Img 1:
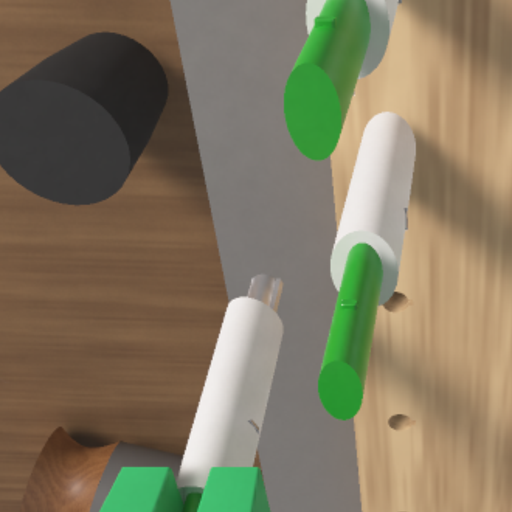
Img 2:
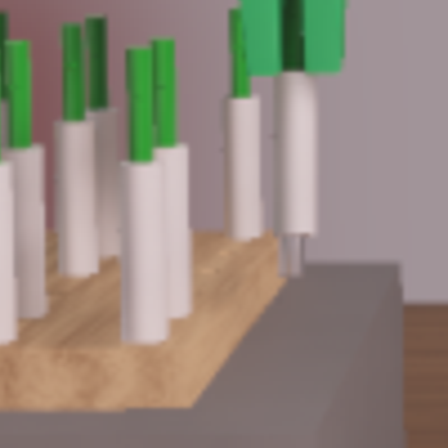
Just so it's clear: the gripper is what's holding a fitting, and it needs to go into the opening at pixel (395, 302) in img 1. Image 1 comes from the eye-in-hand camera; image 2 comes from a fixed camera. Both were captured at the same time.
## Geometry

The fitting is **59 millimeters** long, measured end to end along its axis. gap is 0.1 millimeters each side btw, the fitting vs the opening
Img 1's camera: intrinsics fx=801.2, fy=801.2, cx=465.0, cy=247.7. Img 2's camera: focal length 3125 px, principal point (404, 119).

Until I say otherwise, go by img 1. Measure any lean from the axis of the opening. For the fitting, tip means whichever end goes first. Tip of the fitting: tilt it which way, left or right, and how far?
3° to the right
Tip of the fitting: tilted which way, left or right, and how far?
3° to the left
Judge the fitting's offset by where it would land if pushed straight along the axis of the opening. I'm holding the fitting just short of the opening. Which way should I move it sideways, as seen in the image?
Right.
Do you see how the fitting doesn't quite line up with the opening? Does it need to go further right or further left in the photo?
It needs to go further right.
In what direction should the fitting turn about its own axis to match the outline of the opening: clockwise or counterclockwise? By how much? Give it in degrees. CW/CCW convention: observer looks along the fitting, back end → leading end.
clockwise, 14°
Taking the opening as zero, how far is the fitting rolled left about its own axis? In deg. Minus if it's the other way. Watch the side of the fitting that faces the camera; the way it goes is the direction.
14
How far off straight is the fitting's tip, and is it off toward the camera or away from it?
11°, toward the camera
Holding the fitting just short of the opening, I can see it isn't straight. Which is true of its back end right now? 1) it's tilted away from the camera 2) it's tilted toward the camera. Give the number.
1
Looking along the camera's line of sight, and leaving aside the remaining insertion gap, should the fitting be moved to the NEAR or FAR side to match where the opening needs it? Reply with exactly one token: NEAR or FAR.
FAR
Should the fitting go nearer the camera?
No
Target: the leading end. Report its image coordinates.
(265, 282)
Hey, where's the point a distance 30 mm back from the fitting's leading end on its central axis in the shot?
(223, 446)
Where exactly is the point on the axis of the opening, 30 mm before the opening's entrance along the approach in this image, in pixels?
(376, 436)
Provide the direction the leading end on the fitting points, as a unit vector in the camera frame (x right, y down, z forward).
[0.02, -0.73, 0.69]
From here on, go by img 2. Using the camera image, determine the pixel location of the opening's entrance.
(190, 291)
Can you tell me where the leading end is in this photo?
(293, 277)
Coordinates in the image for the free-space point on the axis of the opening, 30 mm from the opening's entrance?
(187, 137)
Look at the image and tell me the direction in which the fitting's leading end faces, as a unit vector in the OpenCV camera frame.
[0.00, 0.99, -0.11]
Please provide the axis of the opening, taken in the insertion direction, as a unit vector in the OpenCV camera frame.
[0.02, 1.00, 0.08]
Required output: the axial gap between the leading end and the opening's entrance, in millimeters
4 mm
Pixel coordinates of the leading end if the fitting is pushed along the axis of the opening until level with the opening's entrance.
(294, 295)
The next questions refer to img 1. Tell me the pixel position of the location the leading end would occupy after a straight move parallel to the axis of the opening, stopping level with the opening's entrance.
(270, 269)
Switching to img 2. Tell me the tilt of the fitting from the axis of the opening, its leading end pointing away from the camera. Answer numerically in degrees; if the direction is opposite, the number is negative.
-11
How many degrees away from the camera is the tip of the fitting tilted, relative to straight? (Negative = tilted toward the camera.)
-11°
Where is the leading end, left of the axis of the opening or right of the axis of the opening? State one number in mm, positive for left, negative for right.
-20
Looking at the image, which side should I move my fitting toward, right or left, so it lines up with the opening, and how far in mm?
Left, 20 mm
